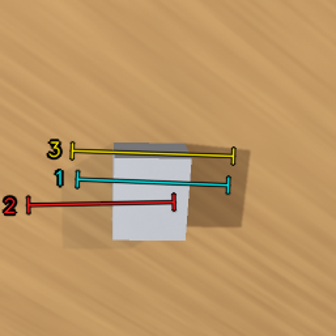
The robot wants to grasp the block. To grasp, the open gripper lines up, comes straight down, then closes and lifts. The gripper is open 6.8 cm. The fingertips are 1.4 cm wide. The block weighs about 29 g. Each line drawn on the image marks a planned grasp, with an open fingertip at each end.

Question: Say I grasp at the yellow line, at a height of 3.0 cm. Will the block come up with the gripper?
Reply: No
